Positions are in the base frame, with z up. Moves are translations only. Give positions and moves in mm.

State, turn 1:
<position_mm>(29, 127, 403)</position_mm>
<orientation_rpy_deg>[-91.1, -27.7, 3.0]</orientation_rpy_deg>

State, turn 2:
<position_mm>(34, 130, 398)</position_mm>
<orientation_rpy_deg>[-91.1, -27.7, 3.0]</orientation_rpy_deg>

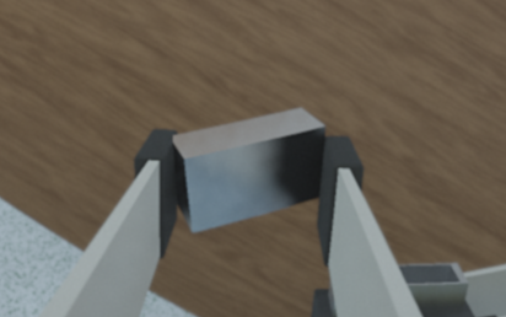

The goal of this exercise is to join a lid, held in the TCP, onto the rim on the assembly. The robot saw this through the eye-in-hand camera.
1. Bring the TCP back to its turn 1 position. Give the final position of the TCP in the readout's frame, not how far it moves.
(29, 127, 403)
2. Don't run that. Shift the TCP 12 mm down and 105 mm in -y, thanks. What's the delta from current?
(0, -105, -12)
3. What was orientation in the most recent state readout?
[-91.1, -27.7, 3.0]
